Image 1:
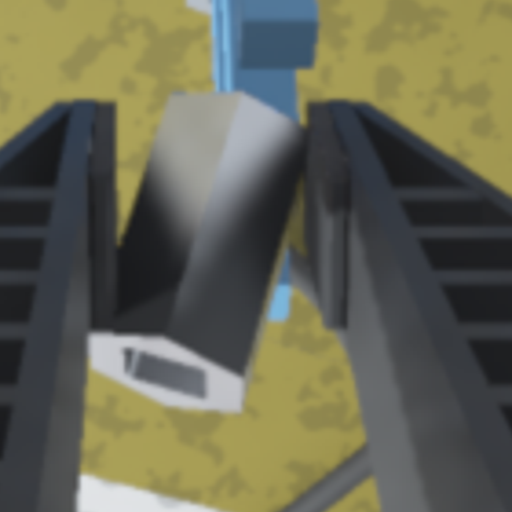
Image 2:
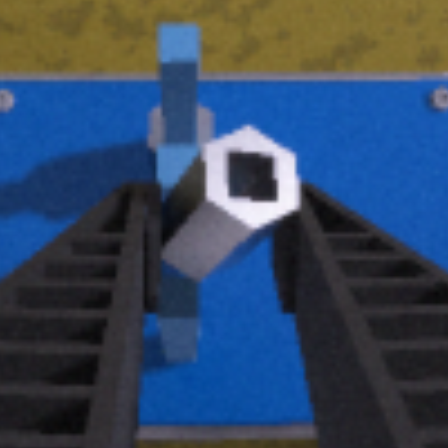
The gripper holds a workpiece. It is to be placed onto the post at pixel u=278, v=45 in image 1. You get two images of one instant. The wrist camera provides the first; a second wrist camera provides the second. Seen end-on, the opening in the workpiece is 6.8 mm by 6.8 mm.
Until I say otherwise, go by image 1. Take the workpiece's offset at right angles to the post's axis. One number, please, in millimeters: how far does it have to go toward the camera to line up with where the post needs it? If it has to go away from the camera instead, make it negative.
+8.2 mm
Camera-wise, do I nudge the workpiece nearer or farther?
nearer
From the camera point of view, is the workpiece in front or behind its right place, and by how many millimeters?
Behind, 8.2 mm
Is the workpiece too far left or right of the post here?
left
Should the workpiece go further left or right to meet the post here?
right
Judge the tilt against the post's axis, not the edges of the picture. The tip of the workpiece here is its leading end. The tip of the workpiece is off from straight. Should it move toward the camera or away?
away
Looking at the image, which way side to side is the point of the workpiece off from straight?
Right
